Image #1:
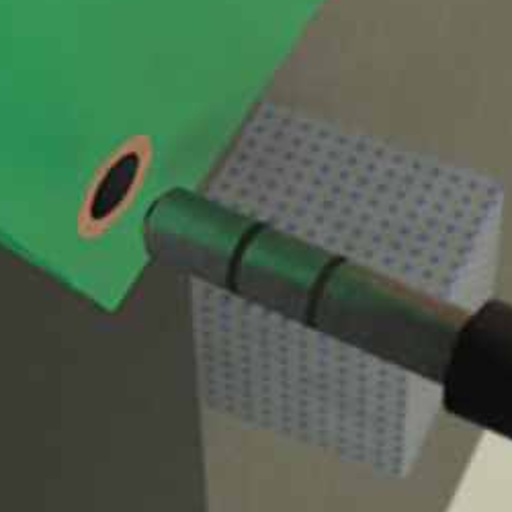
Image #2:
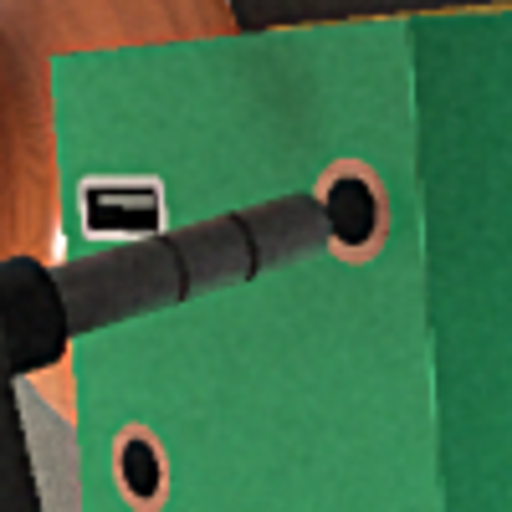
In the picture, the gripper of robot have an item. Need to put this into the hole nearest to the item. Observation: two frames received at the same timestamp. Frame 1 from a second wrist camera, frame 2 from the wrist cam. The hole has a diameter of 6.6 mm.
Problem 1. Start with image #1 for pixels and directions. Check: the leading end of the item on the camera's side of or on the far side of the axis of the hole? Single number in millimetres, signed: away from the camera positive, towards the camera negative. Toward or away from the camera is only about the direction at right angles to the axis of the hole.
-0.6

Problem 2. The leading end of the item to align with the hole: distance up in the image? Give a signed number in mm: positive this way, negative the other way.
0.4

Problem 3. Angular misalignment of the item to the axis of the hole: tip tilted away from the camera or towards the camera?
Away

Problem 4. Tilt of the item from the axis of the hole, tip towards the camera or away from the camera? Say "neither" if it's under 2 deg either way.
Away

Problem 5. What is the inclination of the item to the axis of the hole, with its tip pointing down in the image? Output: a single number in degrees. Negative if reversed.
7

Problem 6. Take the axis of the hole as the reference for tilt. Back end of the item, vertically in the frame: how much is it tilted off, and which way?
7°, up
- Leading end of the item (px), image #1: (157, 218)
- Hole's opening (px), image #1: (114, 186)
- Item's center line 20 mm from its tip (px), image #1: (364, 308)
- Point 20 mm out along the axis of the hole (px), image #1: (312, 307)
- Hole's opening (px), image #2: (351, 210)
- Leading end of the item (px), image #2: (316, 222)
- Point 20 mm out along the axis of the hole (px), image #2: (185, 231)
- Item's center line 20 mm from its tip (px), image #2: (134, 279)
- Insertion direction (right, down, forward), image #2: [0.85, -0.08, 0.53]
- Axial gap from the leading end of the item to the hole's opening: 4.9 mm
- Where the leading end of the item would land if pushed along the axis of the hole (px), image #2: (355, 216)
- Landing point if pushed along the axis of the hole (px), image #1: (109, 189)
